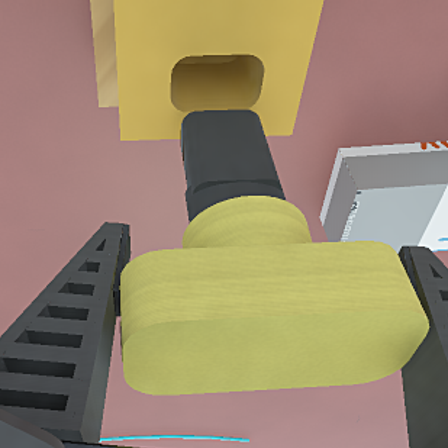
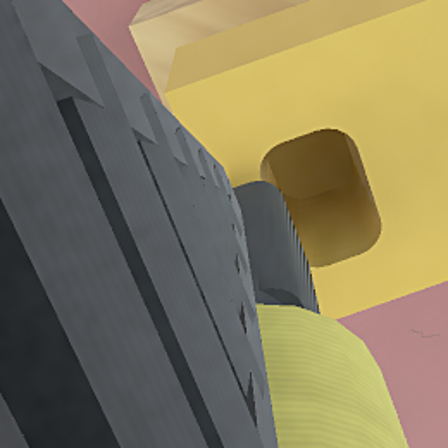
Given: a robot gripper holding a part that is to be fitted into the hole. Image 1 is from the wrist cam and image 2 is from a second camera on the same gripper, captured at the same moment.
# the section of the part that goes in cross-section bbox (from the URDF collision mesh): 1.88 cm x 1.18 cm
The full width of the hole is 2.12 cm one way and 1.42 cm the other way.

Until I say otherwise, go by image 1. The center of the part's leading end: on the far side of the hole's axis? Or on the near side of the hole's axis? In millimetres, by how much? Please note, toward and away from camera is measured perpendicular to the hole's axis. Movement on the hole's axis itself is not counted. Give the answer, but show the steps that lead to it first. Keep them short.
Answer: Image 1: tip at [219, 130], hole at [216, 84]
Image 2: tip at [255, 241], hole at [322, 201]
Let g be the gap along the axis, d the offset away from image 1's camera, and s the offset to the right in image 1
s ≈ -2.0 mm
In image 1 it looks 10.2 mm out along the axis: 0.53 g + 0.85 d + 0.01 s = 10.2
In image 2 it looks -10.6 mm across the axis (right is positive): -0.94 d + 0.34 s = -10.6
Solving: g = 2.4 mm, d = 10.6 mm
So: far side, 10.6 mm
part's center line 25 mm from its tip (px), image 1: [235, 200]
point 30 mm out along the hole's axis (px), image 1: [237, 168]
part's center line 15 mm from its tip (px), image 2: [261, 307]
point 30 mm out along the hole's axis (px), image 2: [365, 339]
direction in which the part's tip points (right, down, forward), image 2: [-0.12, -0.37, 0.92]
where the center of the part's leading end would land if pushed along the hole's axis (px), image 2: [254, 233]
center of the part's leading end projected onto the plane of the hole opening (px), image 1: [217, 124]
